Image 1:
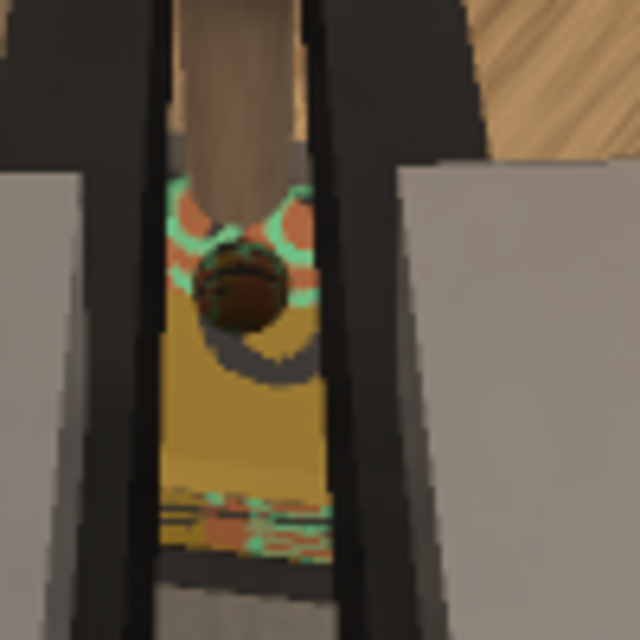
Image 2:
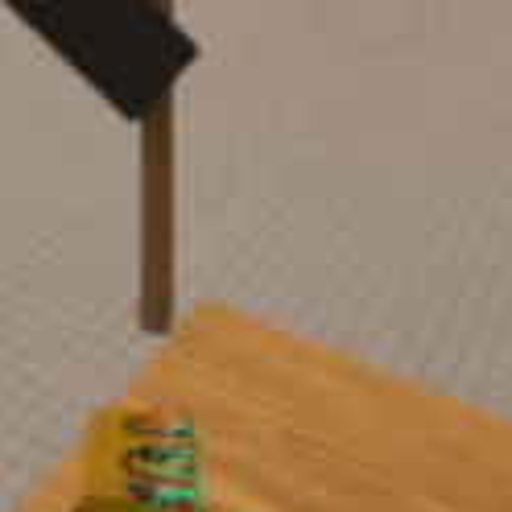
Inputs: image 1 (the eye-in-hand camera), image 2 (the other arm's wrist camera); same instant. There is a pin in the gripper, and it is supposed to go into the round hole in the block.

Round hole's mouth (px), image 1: (241, 286)
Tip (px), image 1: (239, 177)
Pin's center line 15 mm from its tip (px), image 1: (237, 64)
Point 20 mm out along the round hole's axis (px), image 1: (239, 161)
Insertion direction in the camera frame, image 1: [-0.02, 0.47, 0.88]
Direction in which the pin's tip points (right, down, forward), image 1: [-0.02, 0.47, 0.88]
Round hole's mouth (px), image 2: (154, 454)
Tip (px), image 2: (155, 327)
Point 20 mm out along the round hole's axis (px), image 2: (155, 311)
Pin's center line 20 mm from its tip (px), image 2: (156, 186)
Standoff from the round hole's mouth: 18 mm
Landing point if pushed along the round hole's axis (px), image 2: (154, 454)
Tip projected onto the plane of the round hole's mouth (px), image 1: (241, 286)
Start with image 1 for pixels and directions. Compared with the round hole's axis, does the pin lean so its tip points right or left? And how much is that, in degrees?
0°
